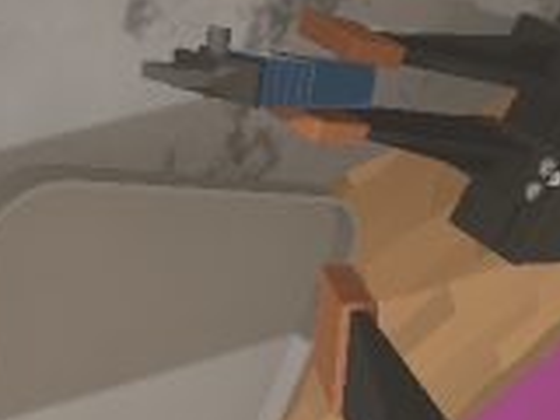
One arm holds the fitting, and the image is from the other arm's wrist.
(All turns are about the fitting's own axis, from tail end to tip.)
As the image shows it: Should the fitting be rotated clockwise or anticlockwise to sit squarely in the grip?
clockwise
